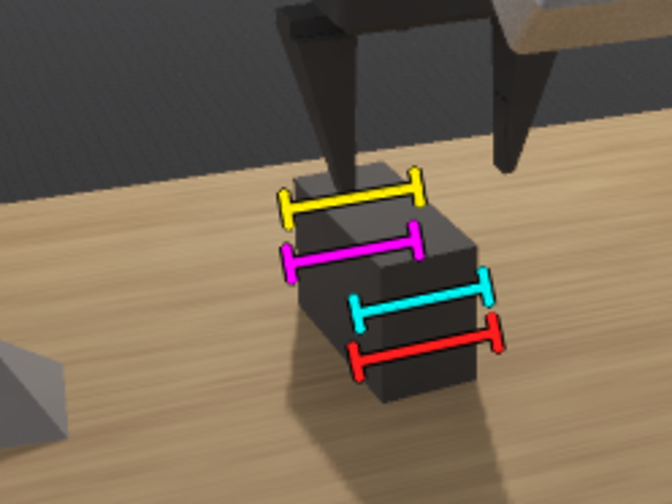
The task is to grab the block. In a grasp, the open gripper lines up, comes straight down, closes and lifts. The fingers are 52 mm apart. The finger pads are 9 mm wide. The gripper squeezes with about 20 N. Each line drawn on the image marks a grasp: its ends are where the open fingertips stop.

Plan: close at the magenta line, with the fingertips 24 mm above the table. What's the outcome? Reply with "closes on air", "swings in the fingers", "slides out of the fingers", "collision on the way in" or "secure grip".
secure grip
